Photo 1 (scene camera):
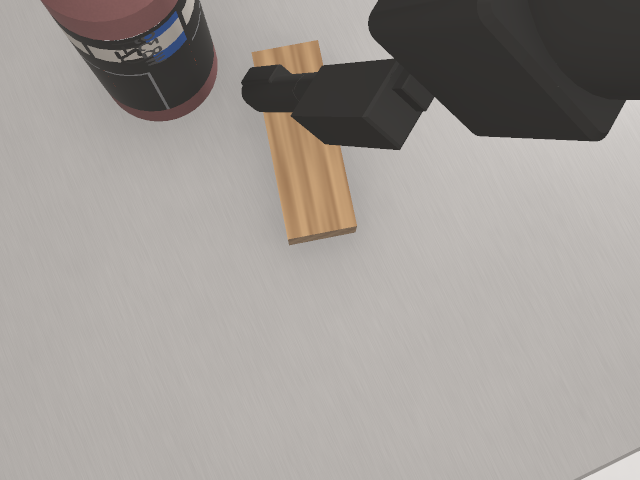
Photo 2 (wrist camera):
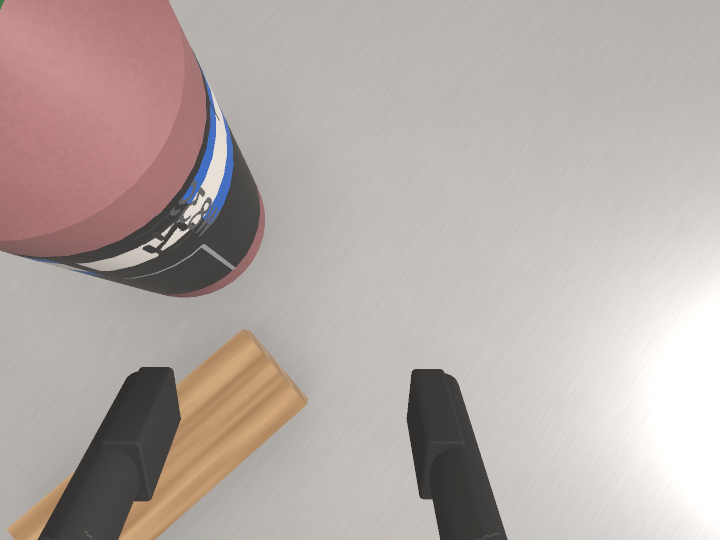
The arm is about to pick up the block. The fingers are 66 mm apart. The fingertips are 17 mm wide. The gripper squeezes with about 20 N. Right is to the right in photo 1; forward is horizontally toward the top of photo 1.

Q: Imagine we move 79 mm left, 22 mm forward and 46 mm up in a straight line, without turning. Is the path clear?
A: No
